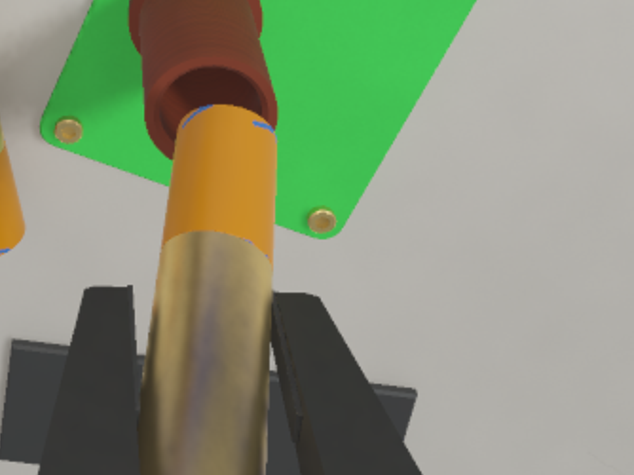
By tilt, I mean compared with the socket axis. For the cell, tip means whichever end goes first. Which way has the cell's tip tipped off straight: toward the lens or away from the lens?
Toward the lens, by 13°.
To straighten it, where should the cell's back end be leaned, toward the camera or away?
It should be leaned toward the camera.
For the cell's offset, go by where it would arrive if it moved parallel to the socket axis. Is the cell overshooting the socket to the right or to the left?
right
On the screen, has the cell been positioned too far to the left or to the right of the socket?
It has been positioned too far to the right.
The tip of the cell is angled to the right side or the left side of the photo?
It is angled to the right side.
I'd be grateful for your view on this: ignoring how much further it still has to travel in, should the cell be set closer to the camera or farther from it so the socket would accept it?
farther
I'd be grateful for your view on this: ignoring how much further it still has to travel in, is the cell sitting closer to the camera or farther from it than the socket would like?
closer
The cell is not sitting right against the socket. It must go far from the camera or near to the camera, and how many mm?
Far from the camera, by 2.9 mm.
